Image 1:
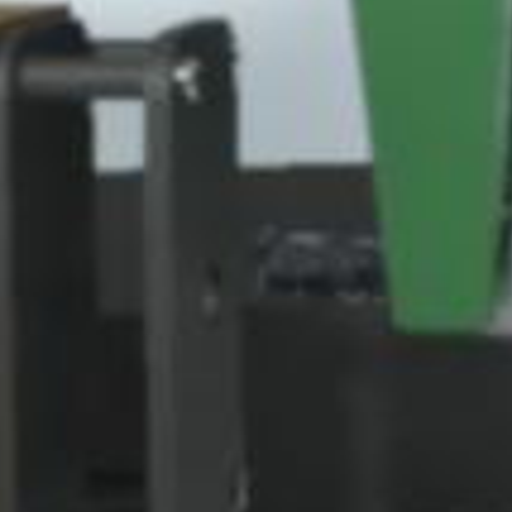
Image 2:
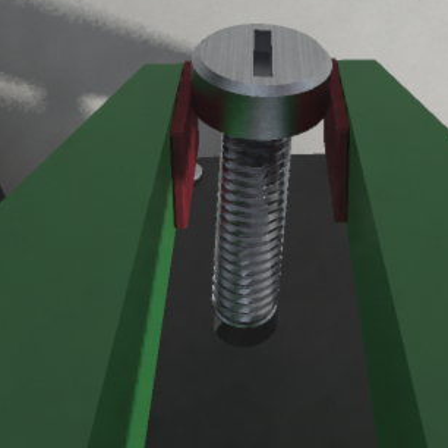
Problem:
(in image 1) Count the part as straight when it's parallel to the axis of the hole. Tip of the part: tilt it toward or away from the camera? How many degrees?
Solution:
Toward, 4°
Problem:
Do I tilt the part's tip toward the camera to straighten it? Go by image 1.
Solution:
Yes.
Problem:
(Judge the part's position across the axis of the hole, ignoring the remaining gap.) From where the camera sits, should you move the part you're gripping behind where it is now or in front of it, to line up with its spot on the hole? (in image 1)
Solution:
Behind
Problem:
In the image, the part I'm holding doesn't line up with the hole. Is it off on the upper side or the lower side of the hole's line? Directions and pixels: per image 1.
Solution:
upper
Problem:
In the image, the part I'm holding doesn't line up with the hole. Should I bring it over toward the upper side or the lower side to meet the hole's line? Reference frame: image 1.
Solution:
lower
